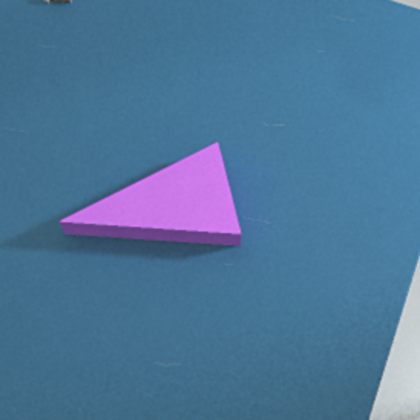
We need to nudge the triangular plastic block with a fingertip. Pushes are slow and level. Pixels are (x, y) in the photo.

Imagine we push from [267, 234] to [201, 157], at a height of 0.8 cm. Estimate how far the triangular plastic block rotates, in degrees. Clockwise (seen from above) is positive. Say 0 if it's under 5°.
-17
